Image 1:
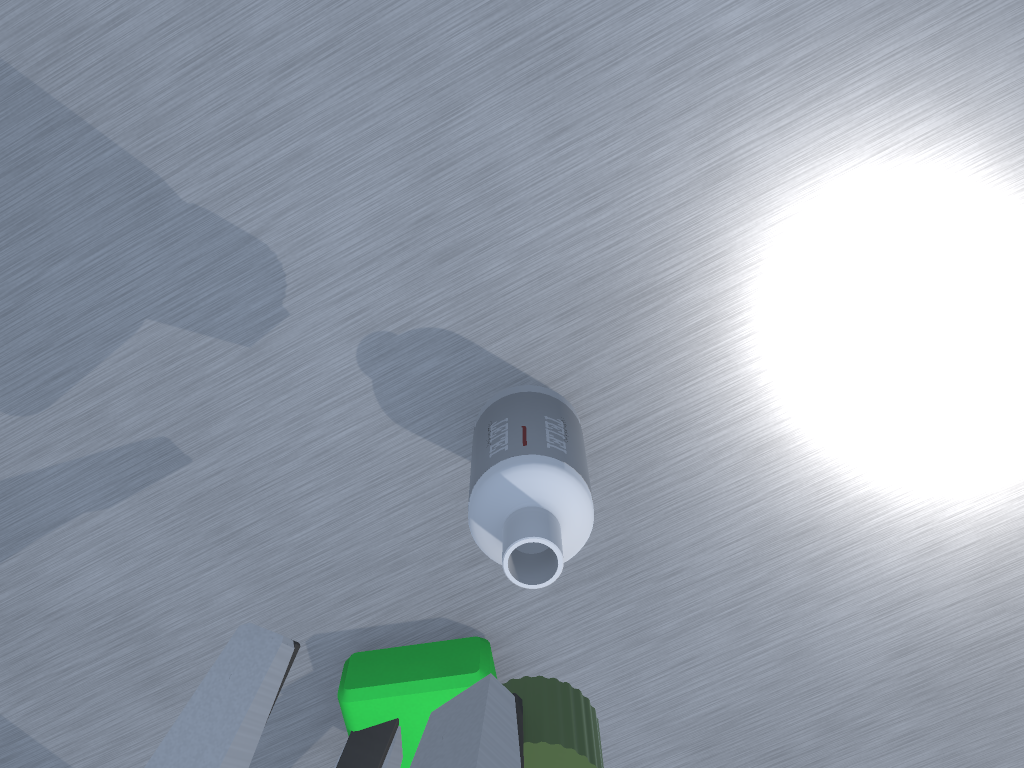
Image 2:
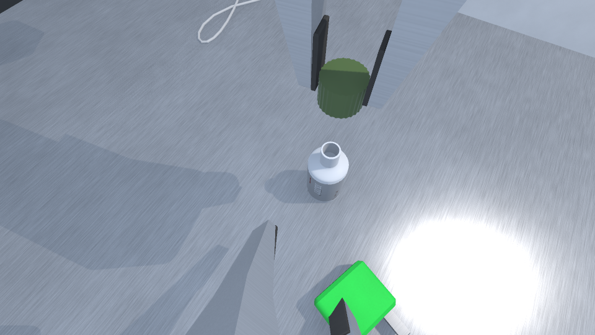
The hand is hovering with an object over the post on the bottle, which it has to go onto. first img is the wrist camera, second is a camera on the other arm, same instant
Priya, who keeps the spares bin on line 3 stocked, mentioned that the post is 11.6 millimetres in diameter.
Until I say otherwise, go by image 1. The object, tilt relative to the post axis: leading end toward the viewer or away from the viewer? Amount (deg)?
0°
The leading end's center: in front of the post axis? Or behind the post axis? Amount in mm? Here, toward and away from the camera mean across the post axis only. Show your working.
Image 1: leading end at (534, 727), post at (533, 563)
Image 2: leading end at (340, 100), post at (330, 150)
Let g be the gap along the axis, d the offset away from image 1's camera, and s the offset to the right in image 1
s ≈ -0.8 mm
In image 1 it looks 24.2 mm out along the axis: 0.55 g + 0.84 d = 24.2
In image 2 it looks 21.4 mm out along the axis: 0.51 g - 0.62 d + 0.6 s = 21.4
Solving: g = 43.4 mm, d = 0.4 mm
Answer: behind, 0.4 mm
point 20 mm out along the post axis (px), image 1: (535, 629)
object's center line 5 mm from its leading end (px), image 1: (534, 751)
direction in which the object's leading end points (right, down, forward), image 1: [0.00, -0.40, 0.92]
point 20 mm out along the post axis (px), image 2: (334, 129)
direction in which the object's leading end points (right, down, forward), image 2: [0.01, 0.45, 0.90]
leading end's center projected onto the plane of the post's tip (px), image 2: (330, 151)
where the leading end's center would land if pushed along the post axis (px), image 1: (528, 566)
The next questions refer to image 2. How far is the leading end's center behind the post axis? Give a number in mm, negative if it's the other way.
-0.9
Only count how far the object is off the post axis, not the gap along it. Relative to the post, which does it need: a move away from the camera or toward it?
away
